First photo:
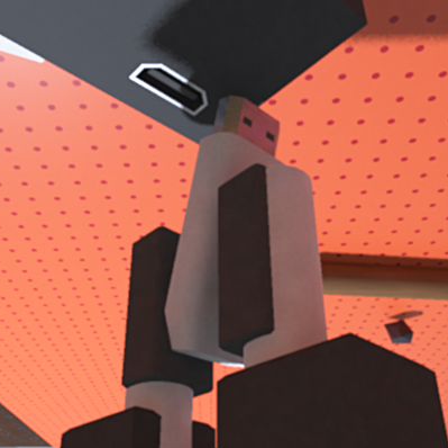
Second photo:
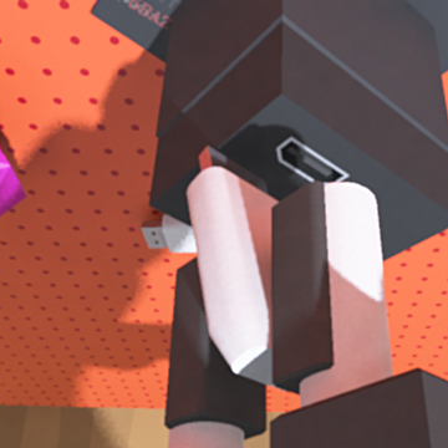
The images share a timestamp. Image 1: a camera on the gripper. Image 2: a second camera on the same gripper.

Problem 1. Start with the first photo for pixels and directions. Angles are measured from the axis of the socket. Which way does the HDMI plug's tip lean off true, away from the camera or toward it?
Toward
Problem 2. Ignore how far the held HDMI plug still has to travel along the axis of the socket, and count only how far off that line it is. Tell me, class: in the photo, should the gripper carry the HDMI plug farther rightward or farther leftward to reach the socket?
It should carry it farther leftward.
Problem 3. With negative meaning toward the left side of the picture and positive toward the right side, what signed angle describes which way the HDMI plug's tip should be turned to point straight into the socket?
-12°
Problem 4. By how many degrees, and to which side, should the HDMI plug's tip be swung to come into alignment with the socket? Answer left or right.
12 degrees, left
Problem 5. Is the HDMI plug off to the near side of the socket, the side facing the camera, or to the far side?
far
